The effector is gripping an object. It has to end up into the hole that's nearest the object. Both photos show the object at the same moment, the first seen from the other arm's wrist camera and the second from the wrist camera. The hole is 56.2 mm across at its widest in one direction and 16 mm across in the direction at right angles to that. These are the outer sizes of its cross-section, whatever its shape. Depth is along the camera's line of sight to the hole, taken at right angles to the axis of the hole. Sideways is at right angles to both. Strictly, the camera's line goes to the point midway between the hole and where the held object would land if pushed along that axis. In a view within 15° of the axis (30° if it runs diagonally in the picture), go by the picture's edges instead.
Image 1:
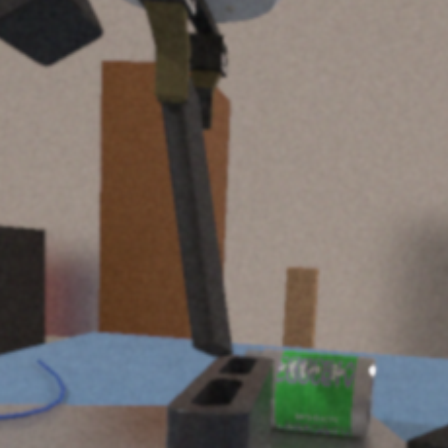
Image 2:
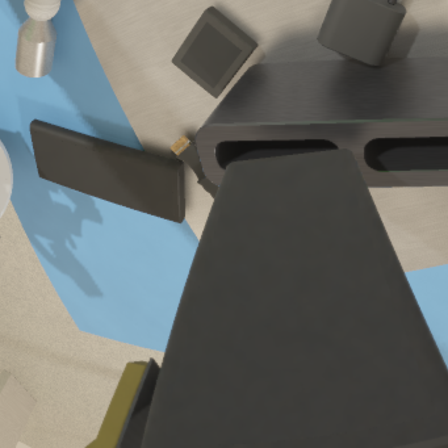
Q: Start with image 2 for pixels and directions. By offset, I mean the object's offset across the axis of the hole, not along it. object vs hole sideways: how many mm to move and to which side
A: 7.3 mm, left
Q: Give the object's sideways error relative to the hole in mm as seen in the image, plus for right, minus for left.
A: +7.3 mm
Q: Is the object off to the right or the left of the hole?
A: It's off to the right.
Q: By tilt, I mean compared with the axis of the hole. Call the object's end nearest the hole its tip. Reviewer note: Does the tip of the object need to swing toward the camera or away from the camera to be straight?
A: The tip needs to swing 17° toward the camera.
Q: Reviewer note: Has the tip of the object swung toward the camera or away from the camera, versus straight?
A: The tip has swung 17° away from the camera.
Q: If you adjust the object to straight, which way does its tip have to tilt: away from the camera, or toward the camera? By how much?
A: Toward the camera, 17 degrees
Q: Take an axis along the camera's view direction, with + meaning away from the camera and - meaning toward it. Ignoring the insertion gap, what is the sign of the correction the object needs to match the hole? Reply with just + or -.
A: +
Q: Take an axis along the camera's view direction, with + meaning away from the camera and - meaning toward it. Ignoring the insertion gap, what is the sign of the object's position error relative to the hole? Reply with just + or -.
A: -
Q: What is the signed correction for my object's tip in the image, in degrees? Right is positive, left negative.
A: 6°
